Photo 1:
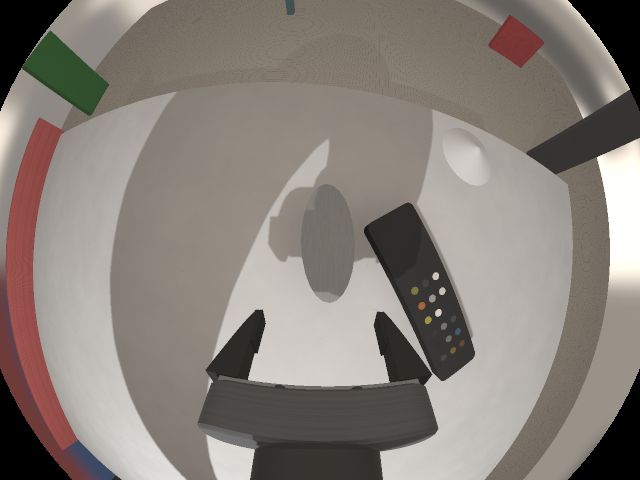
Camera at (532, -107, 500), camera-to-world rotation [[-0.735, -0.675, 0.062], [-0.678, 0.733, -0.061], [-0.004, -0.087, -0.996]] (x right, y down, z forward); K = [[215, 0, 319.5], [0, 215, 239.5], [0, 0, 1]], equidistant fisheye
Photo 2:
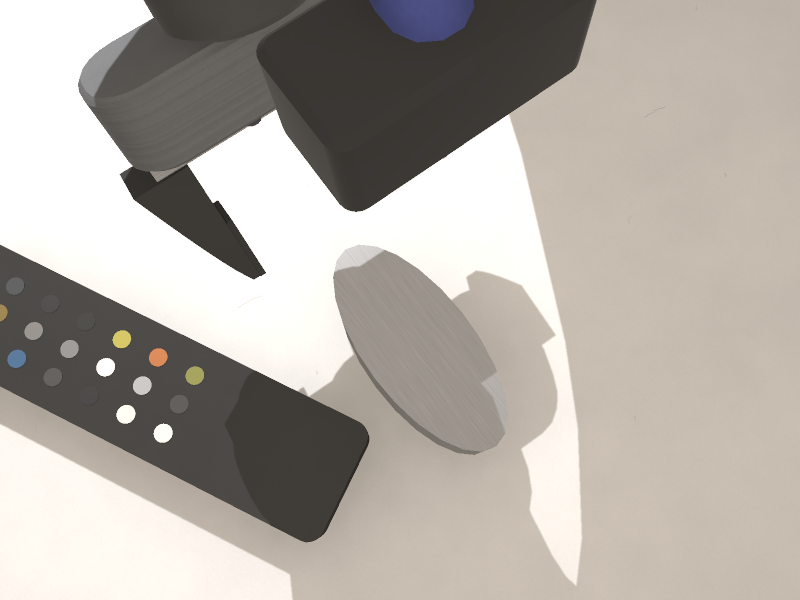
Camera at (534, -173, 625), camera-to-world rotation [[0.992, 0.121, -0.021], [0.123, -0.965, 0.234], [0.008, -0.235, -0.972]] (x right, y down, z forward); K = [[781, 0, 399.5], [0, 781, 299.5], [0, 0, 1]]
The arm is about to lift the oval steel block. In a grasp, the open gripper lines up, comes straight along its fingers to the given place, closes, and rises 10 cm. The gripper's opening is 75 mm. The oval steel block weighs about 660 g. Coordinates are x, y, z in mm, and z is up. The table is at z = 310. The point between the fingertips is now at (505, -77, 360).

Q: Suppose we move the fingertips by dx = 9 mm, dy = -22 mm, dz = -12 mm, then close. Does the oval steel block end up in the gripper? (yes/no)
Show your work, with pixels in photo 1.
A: Open fingertips: (279, 282) and (382, 283)
Their height above the table: 38 mm
Way in: clear.
Between the pads: nothing. They close 8 mm short of it.
Answer: no

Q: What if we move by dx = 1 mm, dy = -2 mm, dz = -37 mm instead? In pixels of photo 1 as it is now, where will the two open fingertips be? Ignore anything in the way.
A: (276, 303) and (365, 304)

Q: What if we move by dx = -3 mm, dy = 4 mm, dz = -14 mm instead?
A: (268, 318) and (369, 320)
